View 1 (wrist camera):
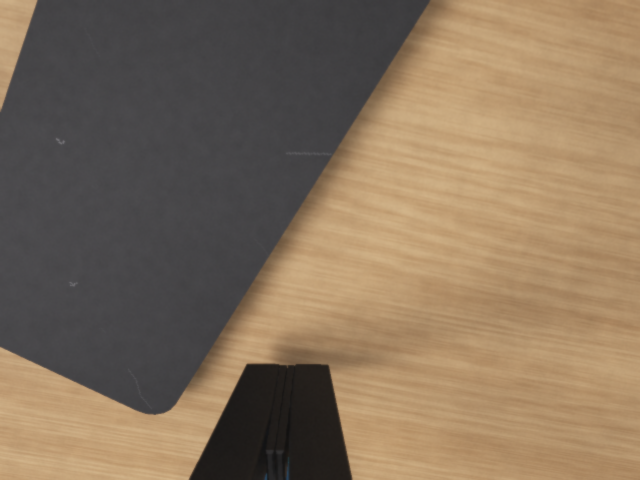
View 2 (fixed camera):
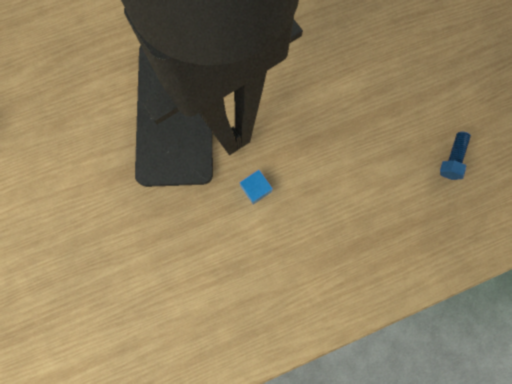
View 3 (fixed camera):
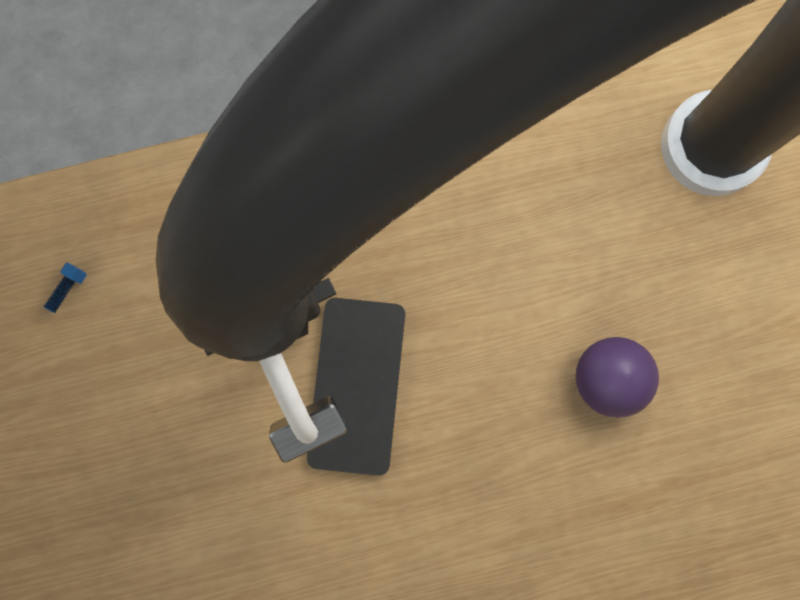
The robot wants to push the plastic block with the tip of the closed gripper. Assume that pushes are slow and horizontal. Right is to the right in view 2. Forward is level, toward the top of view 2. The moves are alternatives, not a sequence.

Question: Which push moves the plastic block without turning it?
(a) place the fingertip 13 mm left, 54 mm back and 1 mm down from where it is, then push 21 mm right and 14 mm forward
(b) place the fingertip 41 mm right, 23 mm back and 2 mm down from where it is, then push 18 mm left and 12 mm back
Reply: (b)
